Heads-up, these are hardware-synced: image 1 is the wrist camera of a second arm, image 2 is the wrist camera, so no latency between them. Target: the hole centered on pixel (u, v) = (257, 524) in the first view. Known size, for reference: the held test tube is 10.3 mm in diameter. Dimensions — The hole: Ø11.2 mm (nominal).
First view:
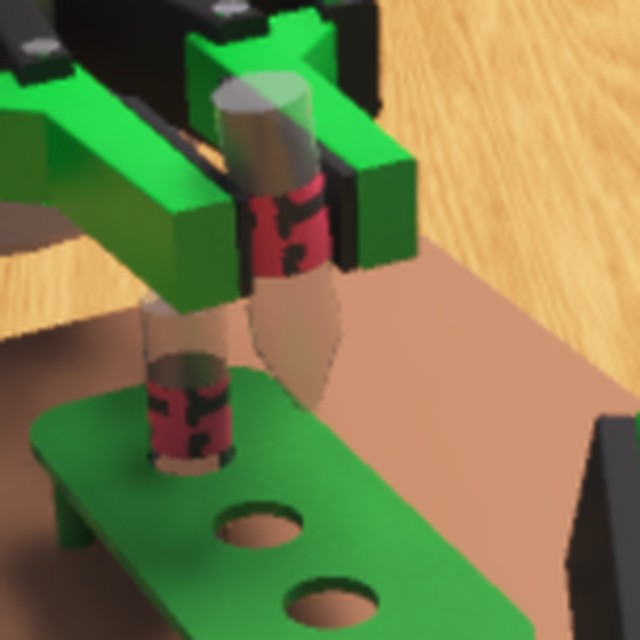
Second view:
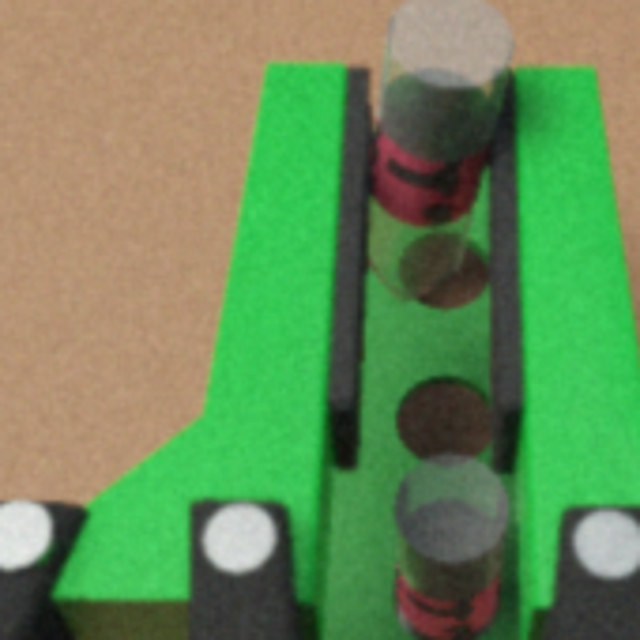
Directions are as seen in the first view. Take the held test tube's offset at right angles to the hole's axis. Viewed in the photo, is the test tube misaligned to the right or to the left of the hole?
Right
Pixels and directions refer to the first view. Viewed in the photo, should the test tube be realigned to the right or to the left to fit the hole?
Left
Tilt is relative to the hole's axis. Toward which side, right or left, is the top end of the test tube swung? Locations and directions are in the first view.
left
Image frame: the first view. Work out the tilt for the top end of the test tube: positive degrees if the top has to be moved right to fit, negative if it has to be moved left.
+6°
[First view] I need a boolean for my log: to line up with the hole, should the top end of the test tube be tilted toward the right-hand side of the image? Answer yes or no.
yes
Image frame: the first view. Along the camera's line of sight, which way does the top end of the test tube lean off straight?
Toward the camera
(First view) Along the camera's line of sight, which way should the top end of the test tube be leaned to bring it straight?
Away from the camera
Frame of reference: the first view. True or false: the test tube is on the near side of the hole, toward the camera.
True
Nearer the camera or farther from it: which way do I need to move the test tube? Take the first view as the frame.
Farther from it.
